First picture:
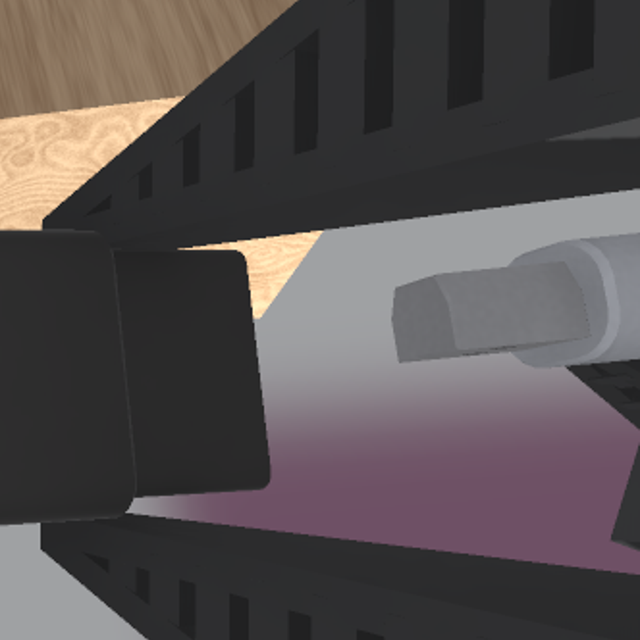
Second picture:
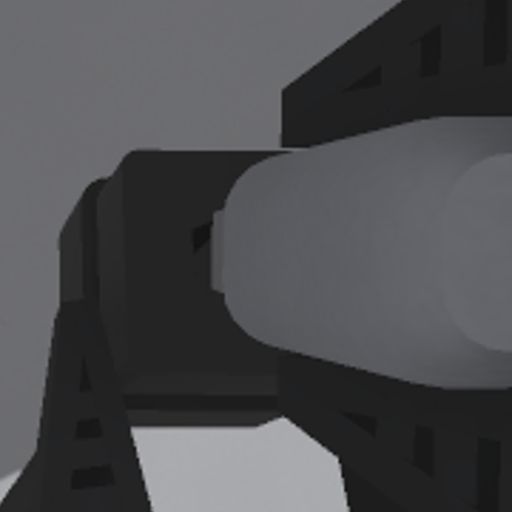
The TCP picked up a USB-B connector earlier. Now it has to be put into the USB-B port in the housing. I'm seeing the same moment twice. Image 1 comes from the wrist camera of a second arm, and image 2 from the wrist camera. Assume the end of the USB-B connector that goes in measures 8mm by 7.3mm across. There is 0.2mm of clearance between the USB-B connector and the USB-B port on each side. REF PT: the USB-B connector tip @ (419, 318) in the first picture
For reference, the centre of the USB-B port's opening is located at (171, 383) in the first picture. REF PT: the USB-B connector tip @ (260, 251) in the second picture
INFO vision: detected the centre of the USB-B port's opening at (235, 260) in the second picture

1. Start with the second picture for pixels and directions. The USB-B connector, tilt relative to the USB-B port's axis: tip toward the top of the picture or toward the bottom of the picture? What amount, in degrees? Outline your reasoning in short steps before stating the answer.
Tip at (260, 251)
30 mm back along its center line: (404, 252)
If it were straight, that would be at (423, 118)
The difference has a component of 129.0 px toward the bottom of the picture
At about 18.06 px/mm, that's 129.0 / 18.06 = 7.1 mm
Its tail end leans asin(7.1 / 30) = 14° that way, so its tip points toward the top of the picture
Final answer: Up, 14°

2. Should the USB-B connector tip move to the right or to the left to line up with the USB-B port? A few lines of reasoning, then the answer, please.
Tip at (260, 251), USB-B port at (235, 260)
Gap along the axis ≈ 23.6 mm
Pushed straight in, it lands at (185, 312)
Its miss has a component of 53.1 px to the left
Scale that way ≈ 10.92 px/mm
Offset = 53.1 / 10.92 = 4.9 mm
Final answer: Right

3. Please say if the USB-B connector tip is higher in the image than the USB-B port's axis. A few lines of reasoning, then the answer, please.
Tip at (260, 251), USB-B port at (235, 260)
Gap along the axis ≈ 23.6 mm
Pushed straight in, it lands at (185, 312)
Its miss has a component of 52.2 px toward the bottom of the picture
Scale that way ≈ 10.71 px/mm
Offset = 52.2 / 10.71 = 4.9 mm
Final answer: No

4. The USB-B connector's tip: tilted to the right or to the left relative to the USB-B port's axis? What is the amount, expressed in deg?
Right, 2°
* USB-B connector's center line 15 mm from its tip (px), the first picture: (580, 303)
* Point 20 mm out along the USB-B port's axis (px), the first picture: (349, 378)
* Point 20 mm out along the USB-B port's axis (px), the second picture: (305, 201)
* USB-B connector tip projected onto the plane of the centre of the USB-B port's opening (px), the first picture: (203, 322)

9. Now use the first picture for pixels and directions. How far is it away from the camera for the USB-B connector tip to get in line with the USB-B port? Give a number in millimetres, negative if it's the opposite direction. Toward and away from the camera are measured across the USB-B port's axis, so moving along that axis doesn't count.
4.1
